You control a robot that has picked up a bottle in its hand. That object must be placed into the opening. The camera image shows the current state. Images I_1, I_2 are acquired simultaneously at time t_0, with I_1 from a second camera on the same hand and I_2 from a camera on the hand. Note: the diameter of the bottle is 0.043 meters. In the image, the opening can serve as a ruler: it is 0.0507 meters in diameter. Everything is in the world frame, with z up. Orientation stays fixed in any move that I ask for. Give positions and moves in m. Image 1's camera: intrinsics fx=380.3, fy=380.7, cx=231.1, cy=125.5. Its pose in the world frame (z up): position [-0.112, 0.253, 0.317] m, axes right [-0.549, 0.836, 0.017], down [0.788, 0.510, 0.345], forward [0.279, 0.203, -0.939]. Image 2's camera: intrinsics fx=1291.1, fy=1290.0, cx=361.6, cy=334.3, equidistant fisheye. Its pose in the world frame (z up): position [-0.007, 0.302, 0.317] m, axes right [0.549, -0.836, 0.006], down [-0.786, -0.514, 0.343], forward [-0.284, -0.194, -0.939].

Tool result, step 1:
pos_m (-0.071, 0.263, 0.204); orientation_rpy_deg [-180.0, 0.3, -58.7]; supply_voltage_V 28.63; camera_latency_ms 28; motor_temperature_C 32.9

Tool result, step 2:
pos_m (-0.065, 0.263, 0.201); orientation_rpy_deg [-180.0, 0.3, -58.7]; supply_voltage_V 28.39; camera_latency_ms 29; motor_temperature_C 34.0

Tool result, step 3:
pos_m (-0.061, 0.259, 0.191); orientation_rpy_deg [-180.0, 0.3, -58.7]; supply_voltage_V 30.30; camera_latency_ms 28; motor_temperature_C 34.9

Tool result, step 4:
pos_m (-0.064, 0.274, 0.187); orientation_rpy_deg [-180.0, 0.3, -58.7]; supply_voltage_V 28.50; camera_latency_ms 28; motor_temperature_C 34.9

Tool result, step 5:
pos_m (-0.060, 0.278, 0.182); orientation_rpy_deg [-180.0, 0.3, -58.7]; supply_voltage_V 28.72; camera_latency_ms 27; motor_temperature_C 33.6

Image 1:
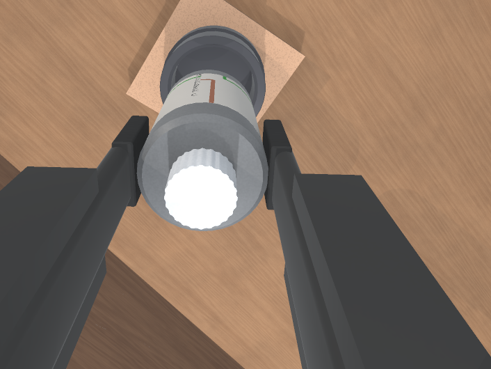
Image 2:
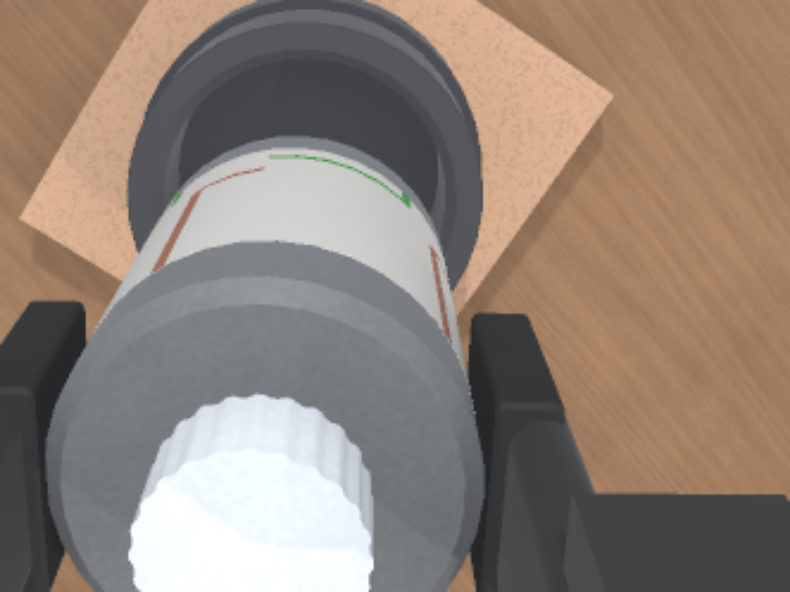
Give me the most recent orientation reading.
[-180.0, 0.3, -58.7]

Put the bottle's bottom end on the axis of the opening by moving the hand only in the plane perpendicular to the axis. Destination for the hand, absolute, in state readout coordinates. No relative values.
(-0.060, 0.279, 0.182)

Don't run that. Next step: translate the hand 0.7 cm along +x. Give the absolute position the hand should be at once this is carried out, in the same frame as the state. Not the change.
(-0.053, 0.278, 0.182)

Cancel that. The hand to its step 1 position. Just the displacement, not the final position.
(-0.011, -0.015, 0.022)
